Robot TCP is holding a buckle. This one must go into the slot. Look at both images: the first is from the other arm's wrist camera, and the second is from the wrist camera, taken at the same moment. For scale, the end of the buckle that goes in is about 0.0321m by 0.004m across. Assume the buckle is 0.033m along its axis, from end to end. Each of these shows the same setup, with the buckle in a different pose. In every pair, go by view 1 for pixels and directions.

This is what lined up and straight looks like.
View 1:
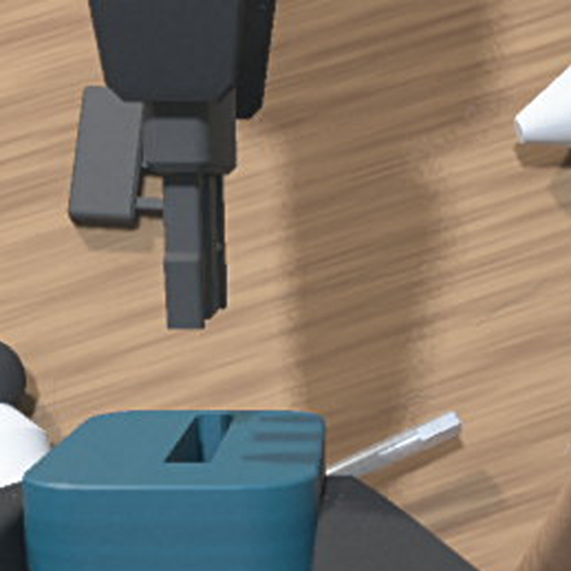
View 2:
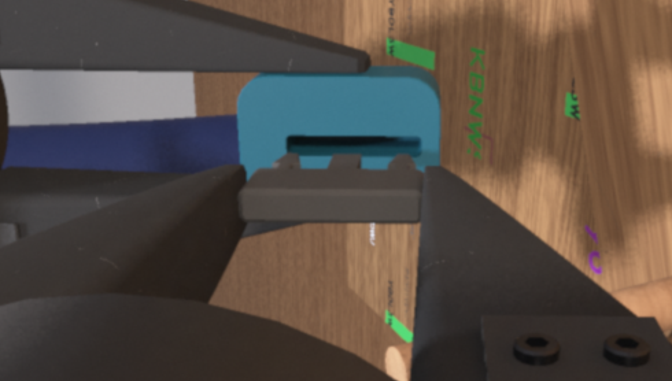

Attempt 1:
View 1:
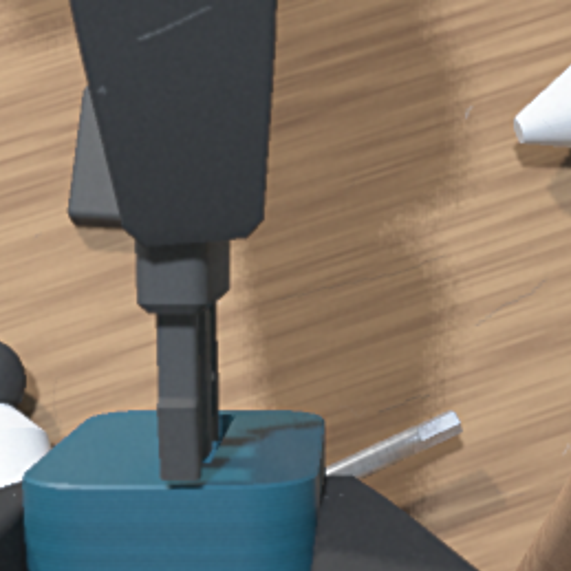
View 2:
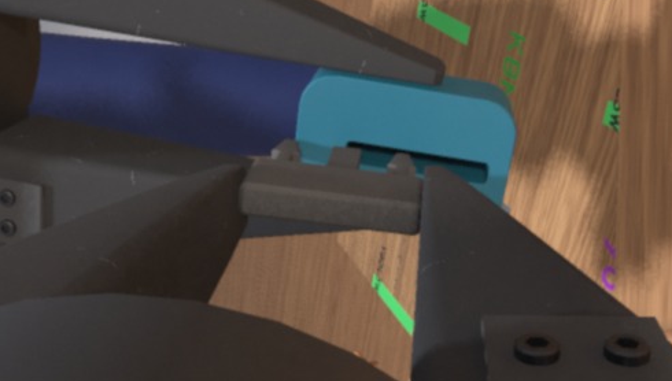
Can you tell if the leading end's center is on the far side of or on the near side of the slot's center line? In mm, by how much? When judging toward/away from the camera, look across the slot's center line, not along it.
near side, 16 mm
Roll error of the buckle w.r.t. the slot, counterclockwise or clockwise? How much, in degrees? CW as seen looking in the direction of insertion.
counterclockwise, 2°
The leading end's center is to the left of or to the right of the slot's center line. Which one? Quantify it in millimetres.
left, 1 mm
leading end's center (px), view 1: (192, 457)
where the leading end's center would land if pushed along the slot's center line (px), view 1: (192, 462)
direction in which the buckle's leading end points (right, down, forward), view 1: [0.00, 0.98, 0.21]
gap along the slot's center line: 1 mm

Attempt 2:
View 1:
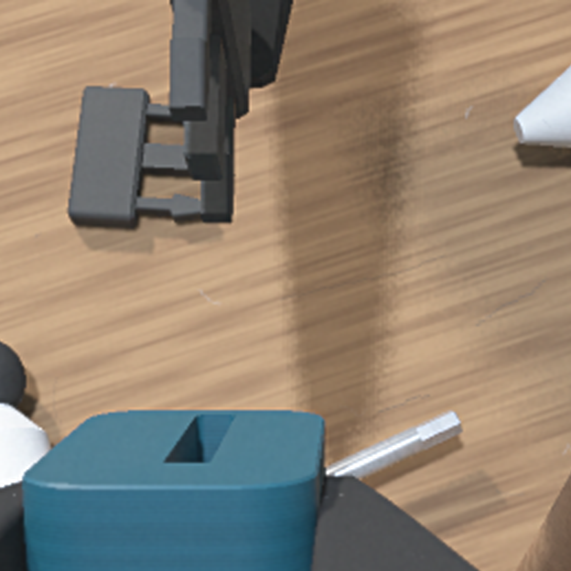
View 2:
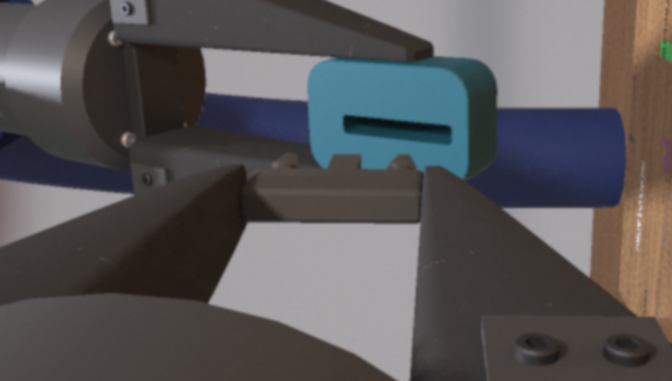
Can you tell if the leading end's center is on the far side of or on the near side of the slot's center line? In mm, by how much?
far side, 6 mm
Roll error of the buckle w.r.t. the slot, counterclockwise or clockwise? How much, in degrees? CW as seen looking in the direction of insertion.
clockwise, 1°
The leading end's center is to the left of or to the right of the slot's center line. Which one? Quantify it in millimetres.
right, 1 mm
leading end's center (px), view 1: (203, 170)
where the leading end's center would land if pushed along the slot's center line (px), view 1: (210, 428)
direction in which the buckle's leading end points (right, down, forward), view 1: [0.00, 0.97, -0.24]
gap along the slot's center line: 32 mm
